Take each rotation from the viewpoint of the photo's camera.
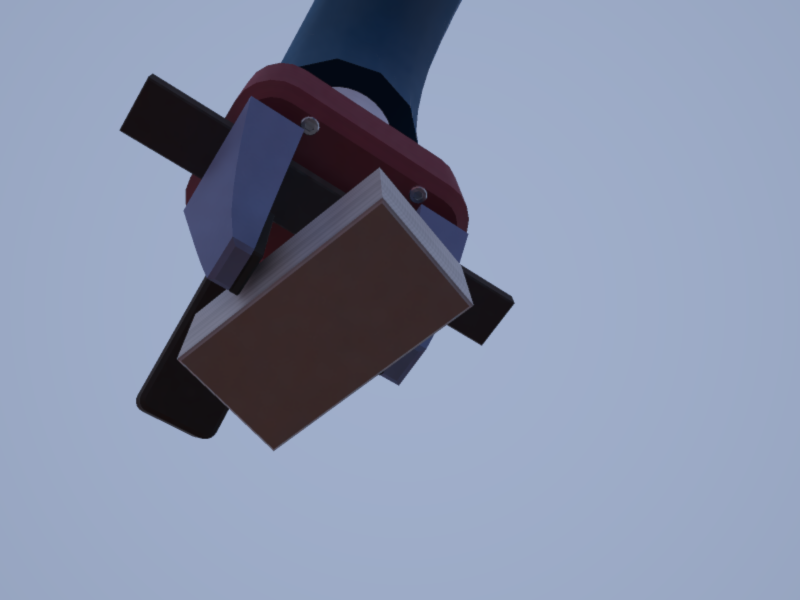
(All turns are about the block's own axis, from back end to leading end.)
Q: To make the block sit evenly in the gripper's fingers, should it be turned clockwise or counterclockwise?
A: Counterclockwise

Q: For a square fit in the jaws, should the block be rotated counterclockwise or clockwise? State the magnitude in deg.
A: Counterclockwise, 18°
